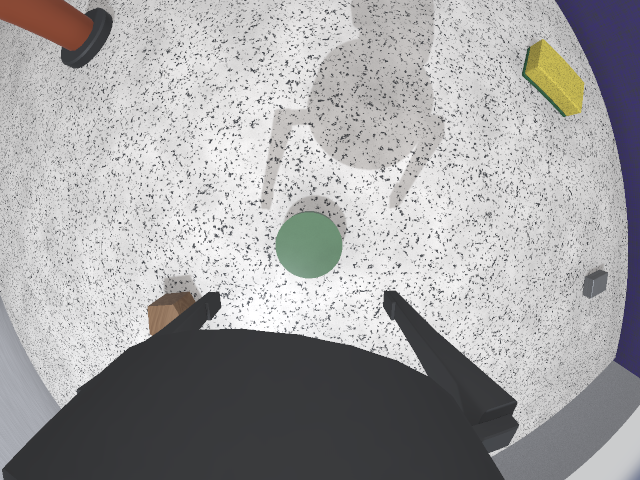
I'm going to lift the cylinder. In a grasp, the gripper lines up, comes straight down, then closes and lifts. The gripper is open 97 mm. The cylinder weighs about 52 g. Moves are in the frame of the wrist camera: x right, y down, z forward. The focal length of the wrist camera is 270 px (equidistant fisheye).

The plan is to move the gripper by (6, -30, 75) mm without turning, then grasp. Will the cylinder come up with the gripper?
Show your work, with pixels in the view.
Open fingertips: (256, 246) and (370, 244)
Their height above the table: 17 mm
Way in: clear.
The fingers overlap it by 7 mm from their tips.
Width at the pads: 55 mm
Once gripped, the pads press on it head-on.
Weight: about 52 g
Center of mass: (309, 243), 1 mm horizontally from the middle of where it's gripped
The pads can hold that.
Answer: Yes

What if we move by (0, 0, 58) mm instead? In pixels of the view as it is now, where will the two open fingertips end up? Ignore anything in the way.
(245, 284) and (366, 283)

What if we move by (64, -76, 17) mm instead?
(326, 177) and (462, 182)
